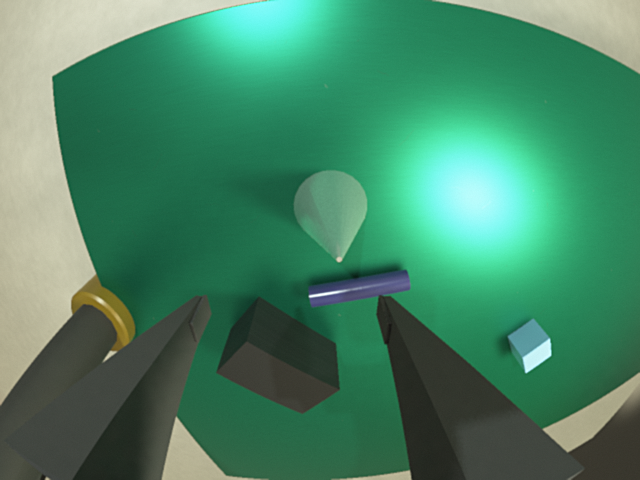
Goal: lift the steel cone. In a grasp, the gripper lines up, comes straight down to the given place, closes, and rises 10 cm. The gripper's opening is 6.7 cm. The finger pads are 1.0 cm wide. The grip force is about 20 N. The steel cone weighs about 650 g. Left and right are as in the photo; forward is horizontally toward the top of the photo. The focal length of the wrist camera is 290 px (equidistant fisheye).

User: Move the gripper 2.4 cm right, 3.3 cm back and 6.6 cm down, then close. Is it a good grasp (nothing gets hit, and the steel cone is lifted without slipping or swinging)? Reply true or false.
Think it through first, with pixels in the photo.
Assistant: Open fingertips: [286, 285] and [390, 283]
Their height above the table: 6.4 cm
Way in: clear.
Between the pads: nothing. They close 1.8 cm to the side of it.
Answer: false
